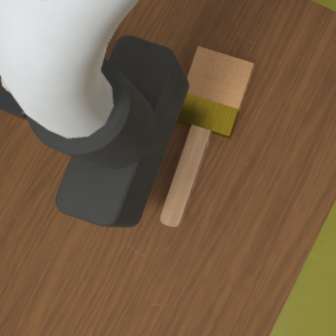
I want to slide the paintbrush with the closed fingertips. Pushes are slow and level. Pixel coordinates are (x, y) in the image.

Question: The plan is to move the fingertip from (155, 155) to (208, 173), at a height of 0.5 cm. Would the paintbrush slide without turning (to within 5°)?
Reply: No
